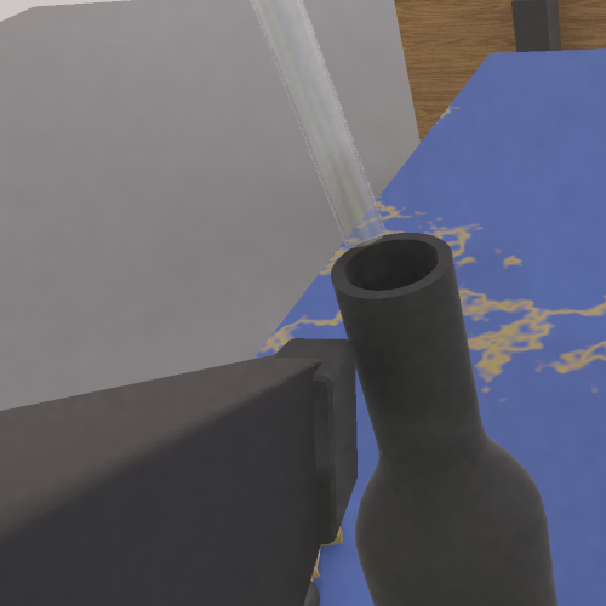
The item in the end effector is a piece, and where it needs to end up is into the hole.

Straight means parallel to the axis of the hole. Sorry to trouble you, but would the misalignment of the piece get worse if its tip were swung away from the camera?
No
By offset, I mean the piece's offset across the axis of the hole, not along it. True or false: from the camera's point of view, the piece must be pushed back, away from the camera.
False
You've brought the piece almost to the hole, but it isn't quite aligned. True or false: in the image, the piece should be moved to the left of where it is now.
False
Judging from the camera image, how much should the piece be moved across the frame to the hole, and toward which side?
3 mm toward the right
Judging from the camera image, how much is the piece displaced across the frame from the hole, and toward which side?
3 mm toward the left
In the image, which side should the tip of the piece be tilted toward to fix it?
Left
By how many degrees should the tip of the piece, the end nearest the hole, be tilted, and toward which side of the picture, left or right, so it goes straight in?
7° to the left
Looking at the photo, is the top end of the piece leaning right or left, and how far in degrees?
Left, 7°
